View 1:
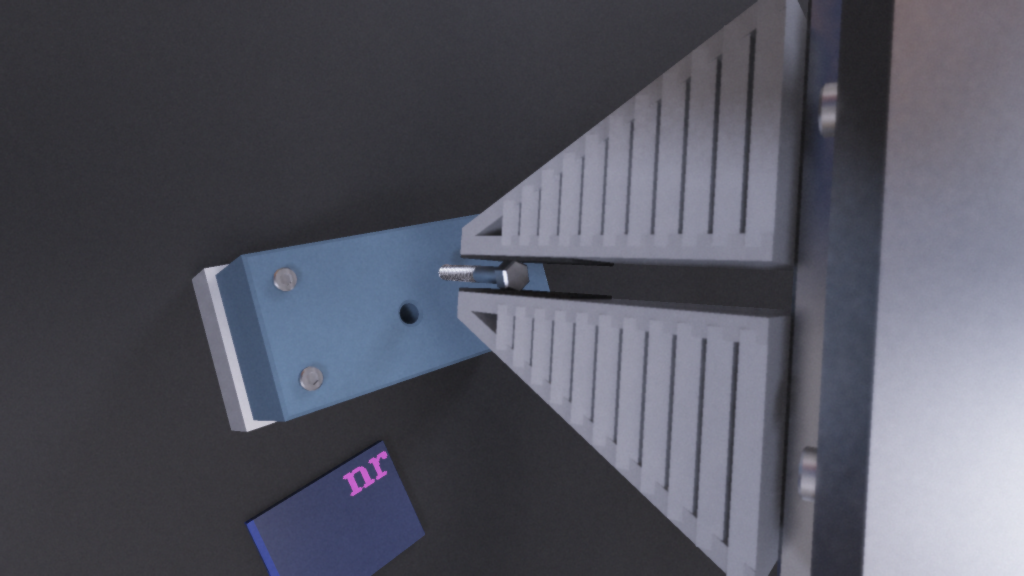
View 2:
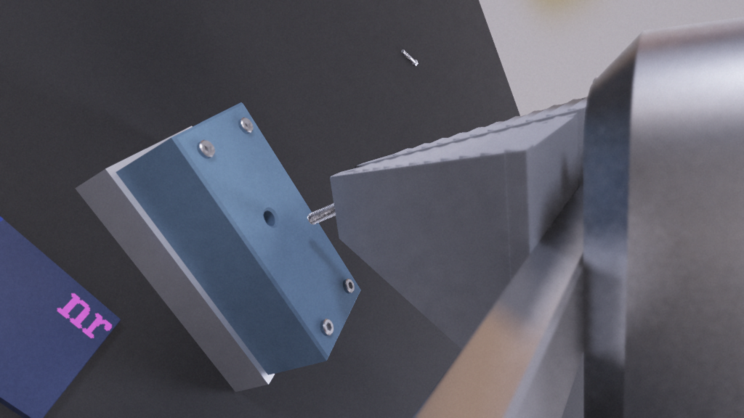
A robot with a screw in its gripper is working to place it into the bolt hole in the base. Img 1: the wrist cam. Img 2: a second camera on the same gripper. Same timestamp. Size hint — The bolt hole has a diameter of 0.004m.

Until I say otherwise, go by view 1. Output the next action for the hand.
Tilt the screw's rear end 11° up in the image and 4° away from the camera, pivoting on its tip. Move the screw 5.4 mm down in the image and 6.3 mm towards the camera. Then push it straight in.
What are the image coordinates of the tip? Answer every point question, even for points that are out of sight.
[445, 272]
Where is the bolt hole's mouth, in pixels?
[410, 313]
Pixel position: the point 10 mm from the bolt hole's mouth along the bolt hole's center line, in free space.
[437, 306]
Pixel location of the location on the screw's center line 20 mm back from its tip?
[505, 275]
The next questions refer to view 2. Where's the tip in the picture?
[311, 219]
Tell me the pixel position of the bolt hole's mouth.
[271, 217]
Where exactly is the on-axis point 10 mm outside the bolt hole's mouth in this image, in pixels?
[303, 203]
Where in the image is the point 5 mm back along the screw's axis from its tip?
[325, 213]
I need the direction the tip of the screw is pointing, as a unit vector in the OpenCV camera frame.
[-0.73, 0.31, 0.61]
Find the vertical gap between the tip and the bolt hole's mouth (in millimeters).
5.8 mm
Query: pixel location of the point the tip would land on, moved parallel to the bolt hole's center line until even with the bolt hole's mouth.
[294, 226]
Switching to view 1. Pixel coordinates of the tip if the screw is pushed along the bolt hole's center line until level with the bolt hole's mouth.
[430, 277]
